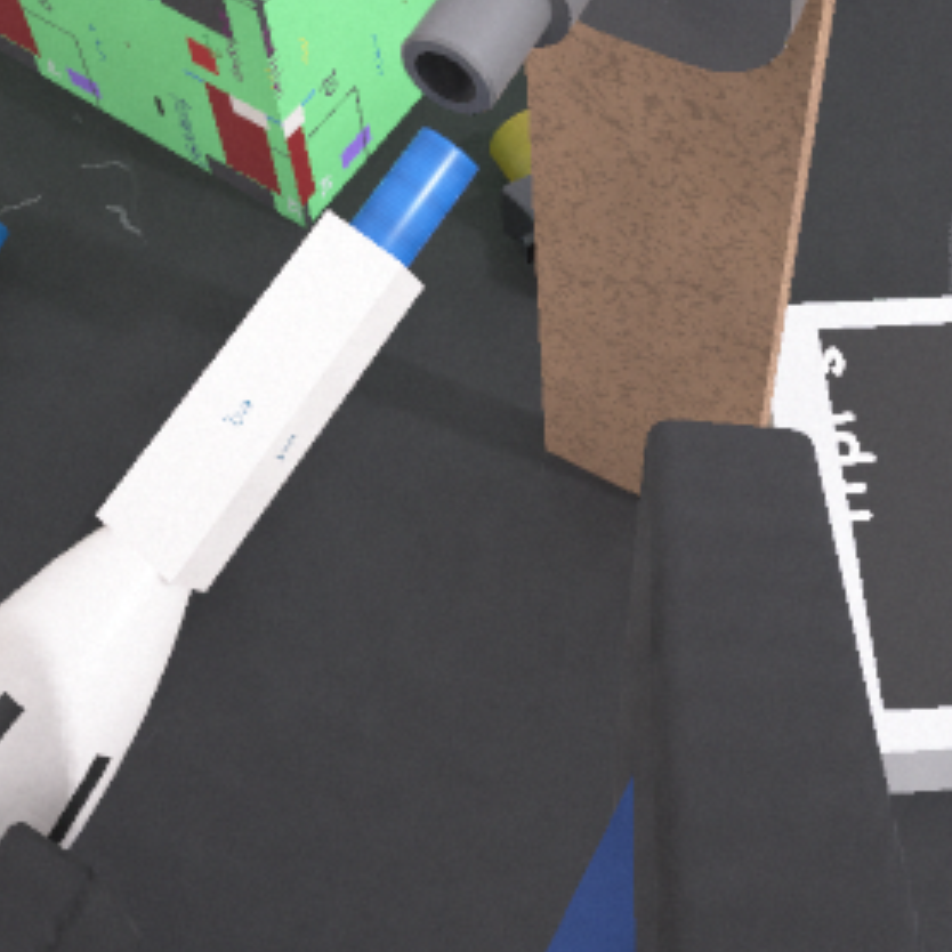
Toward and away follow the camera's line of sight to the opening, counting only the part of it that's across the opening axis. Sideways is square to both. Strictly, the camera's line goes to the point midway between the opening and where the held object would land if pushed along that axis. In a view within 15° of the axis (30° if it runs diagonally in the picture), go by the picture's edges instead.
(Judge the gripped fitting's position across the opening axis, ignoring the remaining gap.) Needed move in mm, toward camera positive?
-2 mm
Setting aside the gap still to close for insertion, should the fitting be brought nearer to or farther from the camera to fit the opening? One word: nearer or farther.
farther
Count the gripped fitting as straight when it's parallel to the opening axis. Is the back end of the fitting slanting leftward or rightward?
It slants leftward.
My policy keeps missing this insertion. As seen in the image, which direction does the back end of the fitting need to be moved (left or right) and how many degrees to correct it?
Right, 2 degrees
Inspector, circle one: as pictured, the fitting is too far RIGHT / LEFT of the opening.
Right
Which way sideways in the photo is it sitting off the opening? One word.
right
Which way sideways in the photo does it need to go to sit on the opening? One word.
left
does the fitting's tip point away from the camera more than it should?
no
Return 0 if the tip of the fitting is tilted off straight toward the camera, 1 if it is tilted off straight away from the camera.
0
